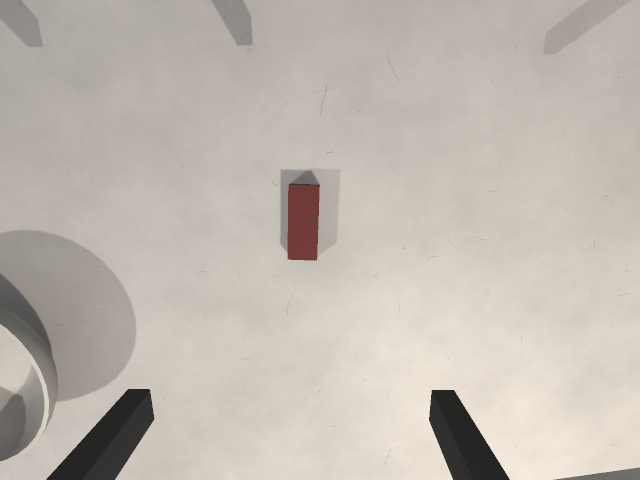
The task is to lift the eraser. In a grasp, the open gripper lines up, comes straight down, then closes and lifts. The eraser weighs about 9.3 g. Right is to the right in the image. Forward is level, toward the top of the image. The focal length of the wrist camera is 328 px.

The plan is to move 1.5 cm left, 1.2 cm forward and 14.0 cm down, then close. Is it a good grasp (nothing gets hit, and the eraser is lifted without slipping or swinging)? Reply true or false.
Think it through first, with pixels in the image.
Open fingertips: (229, 246) and (348, 246)
Their height above the table: 0.3 cm
Way in: clear.
The fingers overlap it by 0.8 cm from their tips.
Width at the pads: 2.2 cm
Once gripped, the pads press on it about 5° from head-on.
Weight: about 9.3 g
Center of mass: (303, 222), 1.8 cm horizontally from the middle of where it's gripped
The pads can hold that.
Answer: true
